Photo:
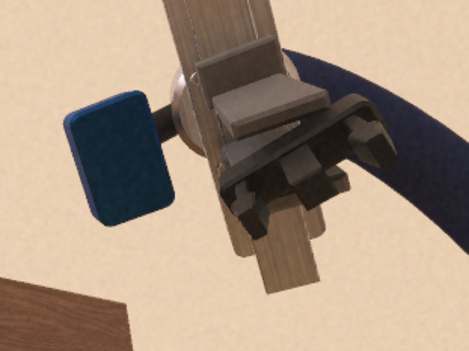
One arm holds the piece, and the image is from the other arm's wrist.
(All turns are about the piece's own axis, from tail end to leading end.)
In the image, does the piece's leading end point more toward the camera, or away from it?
toward
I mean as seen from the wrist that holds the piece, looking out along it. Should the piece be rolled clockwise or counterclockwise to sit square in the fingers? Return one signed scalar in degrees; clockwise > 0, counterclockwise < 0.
-16.2
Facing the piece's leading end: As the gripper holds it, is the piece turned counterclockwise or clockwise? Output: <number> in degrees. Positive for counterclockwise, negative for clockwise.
16.2
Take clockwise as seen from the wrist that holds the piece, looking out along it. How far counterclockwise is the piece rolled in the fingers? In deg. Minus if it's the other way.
-16.2
